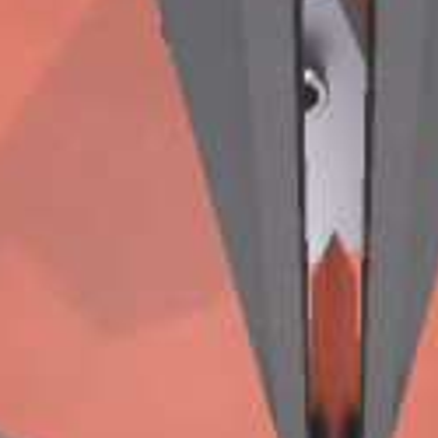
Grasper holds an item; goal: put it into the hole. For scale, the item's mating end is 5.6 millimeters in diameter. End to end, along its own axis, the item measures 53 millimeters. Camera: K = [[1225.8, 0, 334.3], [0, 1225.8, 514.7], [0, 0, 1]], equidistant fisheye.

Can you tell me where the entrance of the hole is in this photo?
[298, 97]
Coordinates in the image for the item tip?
[334, 234]
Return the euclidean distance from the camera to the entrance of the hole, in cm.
17.9 cm
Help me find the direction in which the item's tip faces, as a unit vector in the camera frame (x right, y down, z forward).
[0.00, -0.83, 0.55]
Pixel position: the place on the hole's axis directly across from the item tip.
[315, 229]
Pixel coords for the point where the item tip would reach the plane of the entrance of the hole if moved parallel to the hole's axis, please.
[316, 102]
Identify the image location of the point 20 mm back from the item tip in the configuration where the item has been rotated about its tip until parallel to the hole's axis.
[351, 350]
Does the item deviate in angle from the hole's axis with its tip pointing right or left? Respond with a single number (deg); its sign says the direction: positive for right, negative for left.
5.5
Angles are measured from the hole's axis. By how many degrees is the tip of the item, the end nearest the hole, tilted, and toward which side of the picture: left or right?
5.5° to the right
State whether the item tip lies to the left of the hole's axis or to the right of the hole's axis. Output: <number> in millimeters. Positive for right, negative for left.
2
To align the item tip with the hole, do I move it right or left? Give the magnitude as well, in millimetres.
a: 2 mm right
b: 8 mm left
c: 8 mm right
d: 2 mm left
d
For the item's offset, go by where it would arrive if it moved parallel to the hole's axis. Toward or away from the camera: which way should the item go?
Toward the camera
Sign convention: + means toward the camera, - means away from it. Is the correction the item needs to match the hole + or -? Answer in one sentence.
The correction is +.
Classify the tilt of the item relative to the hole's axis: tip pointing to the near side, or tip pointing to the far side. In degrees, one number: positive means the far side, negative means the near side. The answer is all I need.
0.5
